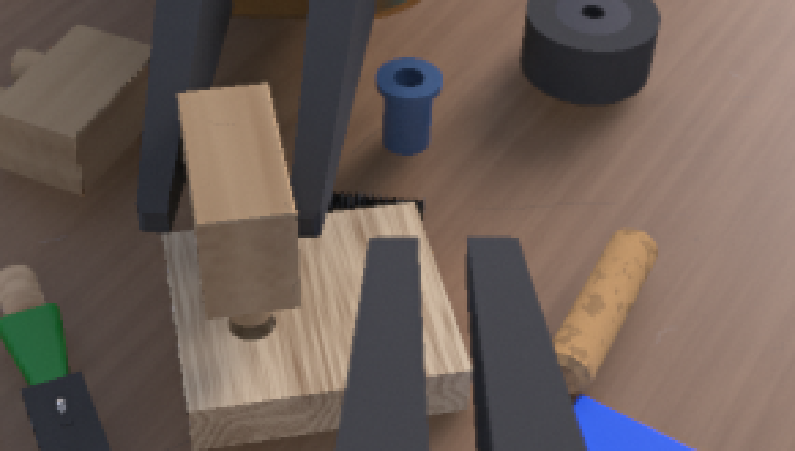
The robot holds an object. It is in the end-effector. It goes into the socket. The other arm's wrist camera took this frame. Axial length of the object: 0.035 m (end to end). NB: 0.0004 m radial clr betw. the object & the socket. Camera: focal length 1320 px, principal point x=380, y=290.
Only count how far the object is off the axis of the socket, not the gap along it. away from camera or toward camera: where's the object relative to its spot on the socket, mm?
toward camera, 2.9 mm
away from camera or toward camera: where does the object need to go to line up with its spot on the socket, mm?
away from camera, 2.9 mm
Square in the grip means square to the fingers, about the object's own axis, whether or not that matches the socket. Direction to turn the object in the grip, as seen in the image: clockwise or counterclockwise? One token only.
clockwise
